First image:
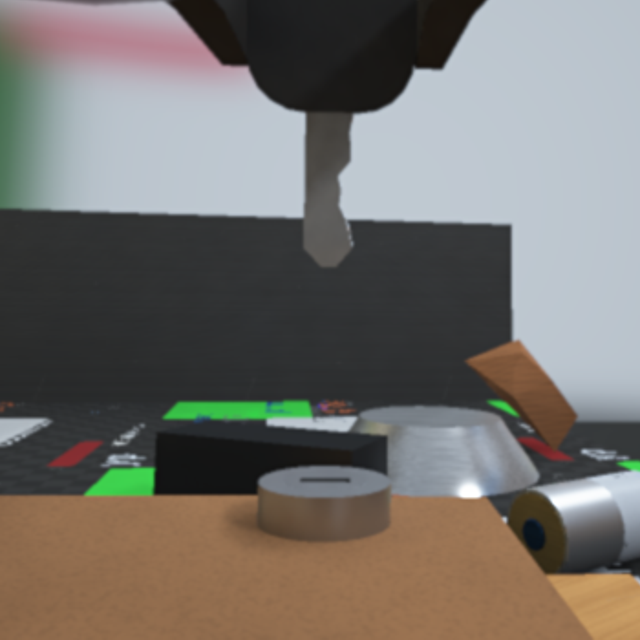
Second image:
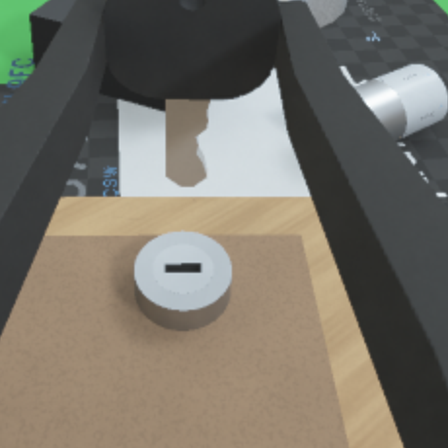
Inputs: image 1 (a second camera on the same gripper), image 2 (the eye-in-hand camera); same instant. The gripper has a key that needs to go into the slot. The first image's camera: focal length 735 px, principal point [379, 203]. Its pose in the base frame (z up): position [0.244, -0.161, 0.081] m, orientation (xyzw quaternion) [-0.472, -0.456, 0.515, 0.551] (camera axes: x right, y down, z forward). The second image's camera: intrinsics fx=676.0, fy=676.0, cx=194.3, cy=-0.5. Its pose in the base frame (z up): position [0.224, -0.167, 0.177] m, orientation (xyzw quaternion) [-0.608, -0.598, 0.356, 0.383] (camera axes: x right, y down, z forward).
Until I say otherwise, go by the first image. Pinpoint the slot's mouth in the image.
[325, 480]

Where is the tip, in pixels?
[328, 265]

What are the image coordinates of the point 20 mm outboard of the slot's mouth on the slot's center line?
[328, 360]

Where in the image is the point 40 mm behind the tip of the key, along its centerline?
[332, 15]

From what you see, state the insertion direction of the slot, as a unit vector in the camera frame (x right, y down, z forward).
[-0.02, 0.99, -0.14]

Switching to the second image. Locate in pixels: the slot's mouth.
[183, 268]

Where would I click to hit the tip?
[187, 181]

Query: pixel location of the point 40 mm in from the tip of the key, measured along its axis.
[191, 23]

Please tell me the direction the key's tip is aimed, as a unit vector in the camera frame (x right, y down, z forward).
[-0.03, 0.78, 0.62]

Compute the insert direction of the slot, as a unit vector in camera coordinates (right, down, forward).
[-0.03, 0.89, 0.45]

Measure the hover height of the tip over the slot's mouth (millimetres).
36.0 mm

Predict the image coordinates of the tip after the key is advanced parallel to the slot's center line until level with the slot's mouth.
[183, 310]

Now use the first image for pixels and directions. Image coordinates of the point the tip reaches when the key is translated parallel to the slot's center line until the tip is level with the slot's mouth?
[323, 497]

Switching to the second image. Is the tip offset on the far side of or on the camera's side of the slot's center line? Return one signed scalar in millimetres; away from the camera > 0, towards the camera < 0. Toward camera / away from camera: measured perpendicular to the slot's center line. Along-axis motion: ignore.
-11.3

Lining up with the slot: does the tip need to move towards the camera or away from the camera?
Away

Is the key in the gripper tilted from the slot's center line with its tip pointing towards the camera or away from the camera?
Away

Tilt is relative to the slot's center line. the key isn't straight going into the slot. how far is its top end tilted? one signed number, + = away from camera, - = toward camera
-12°

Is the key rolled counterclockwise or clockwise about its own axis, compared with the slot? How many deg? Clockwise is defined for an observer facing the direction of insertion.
Clockwise, 2°

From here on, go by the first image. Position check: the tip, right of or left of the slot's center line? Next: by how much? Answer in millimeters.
Left, 0.3 mm
